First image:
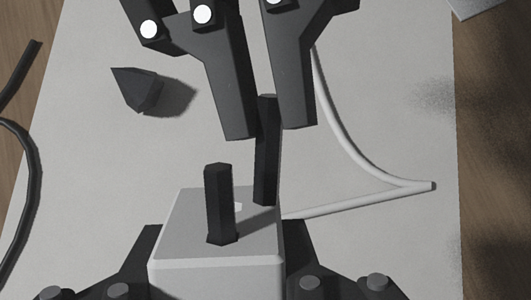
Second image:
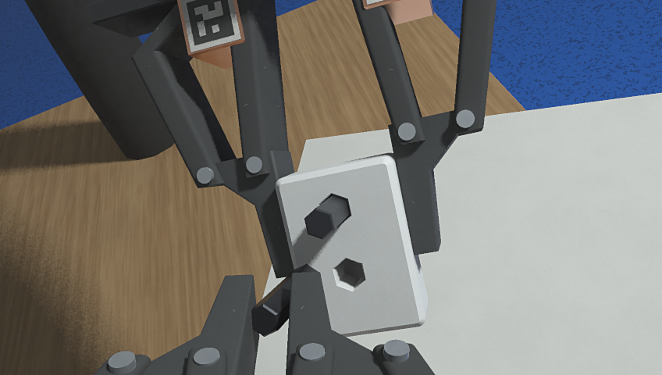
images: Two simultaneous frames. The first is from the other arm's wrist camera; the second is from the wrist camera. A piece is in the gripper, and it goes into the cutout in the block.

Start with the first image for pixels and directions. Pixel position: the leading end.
(265, 202)
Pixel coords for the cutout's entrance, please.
(227, 207)
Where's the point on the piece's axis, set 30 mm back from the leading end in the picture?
(271, 96)
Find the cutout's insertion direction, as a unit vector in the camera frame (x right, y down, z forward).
[0.04, 0.95, 0.31]
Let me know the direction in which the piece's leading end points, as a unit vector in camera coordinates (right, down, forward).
[-0.05, 0.96, 0.28]
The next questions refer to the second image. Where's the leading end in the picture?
(306, 277)
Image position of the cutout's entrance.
(349, 274)
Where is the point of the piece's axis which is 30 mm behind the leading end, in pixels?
(263, 320)
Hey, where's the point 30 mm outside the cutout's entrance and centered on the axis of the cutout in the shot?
(325, 312)
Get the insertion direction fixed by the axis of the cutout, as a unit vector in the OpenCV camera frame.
[0.20, -0.13, 0.97]
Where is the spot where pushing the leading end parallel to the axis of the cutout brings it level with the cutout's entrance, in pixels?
(308, 275)
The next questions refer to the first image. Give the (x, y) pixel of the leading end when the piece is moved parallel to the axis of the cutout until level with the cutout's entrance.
(266, 208)
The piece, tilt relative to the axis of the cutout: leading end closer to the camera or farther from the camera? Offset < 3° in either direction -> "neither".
neither
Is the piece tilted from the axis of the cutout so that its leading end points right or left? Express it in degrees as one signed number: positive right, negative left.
-5
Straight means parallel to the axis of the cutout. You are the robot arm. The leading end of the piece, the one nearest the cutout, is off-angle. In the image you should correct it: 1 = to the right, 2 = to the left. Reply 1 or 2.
1
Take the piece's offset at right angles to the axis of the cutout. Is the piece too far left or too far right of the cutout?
right
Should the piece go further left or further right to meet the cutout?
left
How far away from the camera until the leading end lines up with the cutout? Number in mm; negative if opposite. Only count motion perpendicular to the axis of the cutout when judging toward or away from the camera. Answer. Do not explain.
2
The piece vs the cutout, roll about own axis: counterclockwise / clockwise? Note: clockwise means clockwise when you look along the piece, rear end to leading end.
clockwise
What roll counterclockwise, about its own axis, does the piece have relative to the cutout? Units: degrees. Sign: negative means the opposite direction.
-13
